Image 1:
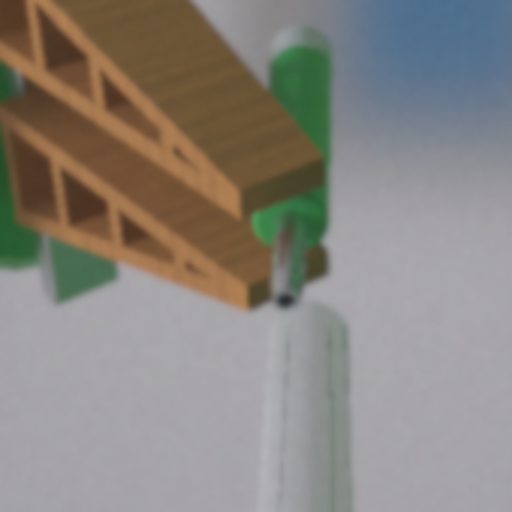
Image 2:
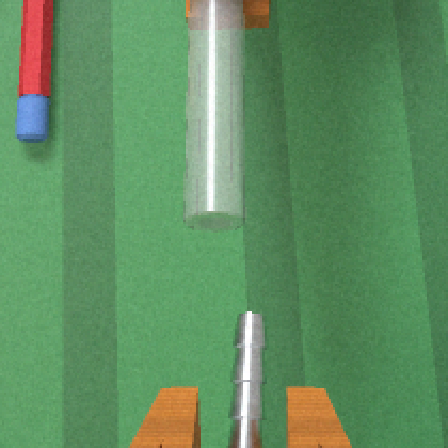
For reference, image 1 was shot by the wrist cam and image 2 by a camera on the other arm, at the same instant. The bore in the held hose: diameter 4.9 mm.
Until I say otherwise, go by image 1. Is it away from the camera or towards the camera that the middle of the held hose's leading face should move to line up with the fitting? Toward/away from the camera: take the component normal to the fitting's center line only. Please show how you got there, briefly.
Image 1: leading end at (309, 333), fitting at (286, 300)
Image 2: leading end at (214, 223), fitting at (251, 316)
Let g be the gap along the axis, d the offset away from image 1's camera, and s the offset to the right in image 1
s ≈ 2.9 mm
In image 1 it looks 3.3 mm out along the axis: 0.63 g + 0.78 d - 0.01 s = 3.3
In image 2 it looks 11.8 mm out along the axis: 0.98 g + 0.02 d - 0.2 s = 11.8
Solving: g = 12.8 mm, d = -6.0 mm
=> Away
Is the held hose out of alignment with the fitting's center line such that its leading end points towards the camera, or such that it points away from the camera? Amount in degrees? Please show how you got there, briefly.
If it were straight, the held hose would be seen about 40° from end-on
It's seen about 37° from end-on
Its back end leans 40 - 37 = 3° towards the camera, so its leading end points away from the camera
=> 3 deg away
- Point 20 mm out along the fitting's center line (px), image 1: (278, 420)
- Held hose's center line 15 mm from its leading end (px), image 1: (307, 426)
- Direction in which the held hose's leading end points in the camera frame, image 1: [0.01, -0.40, 0.92]
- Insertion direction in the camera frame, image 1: [0.02, -0.45, 0.89]
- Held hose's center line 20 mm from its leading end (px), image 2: (215, 91)
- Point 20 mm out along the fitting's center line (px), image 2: (258, 165)
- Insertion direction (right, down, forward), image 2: [-0.04, 0.87, -0.50]
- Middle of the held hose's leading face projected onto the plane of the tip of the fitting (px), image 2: (208, 319)
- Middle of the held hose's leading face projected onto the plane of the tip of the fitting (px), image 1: (312, 262)
